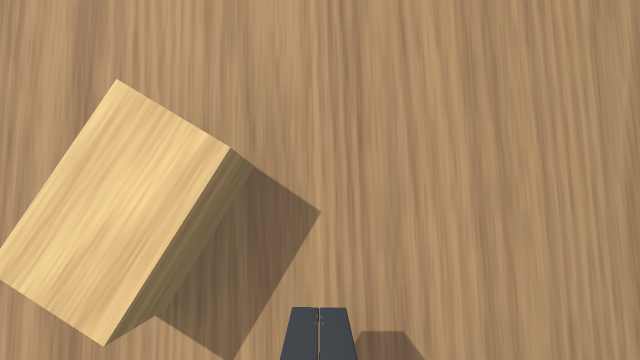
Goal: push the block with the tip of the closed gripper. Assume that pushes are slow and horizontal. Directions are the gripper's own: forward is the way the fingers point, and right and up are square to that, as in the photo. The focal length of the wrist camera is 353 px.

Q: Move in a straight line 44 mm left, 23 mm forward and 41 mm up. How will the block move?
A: It slides, and turns counterclockwise by about 25° (seen from above).

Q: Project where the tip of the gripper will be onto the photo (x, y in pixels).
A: [182, 172]
